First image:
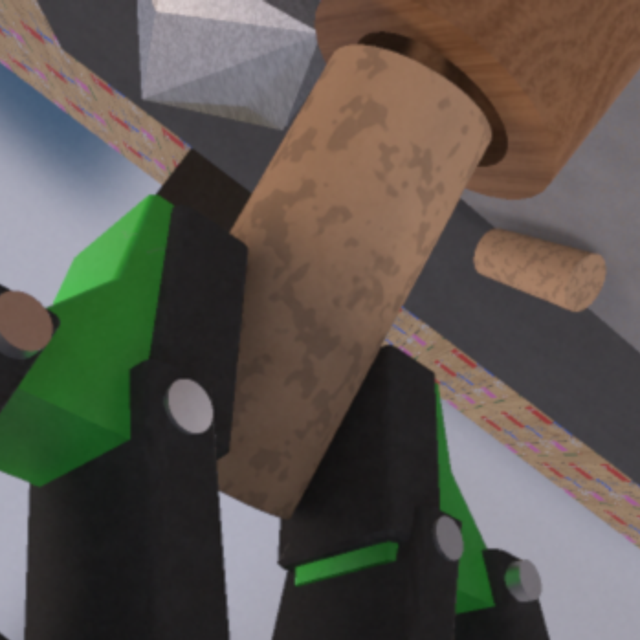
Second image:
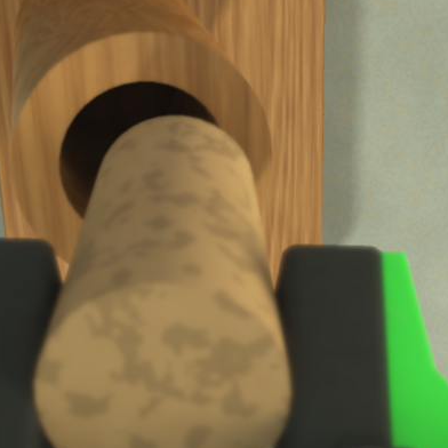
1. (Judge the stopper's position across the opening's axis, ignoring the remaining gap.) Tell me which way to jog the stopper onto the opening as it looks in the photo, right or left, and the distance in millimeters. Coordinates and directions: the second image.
Left, 2.5 millimeters
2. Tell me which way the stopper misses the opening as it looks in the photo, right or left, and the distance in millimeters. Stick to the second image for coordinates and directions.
Right, 2.5 millimeters
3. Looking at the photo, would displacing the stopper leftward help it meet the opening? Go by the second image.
Yes
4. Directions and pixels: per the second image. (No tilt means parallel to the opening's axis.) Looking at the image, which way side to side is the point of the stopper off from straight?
Right
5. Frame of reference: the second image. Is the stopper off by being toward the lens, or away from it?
Away from the lens, 3.6 mm.
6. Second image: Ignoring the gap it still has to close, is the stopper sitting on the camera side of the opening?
No
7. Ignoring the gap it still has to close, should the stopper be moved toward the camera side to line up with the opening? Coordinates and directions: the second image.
Yes
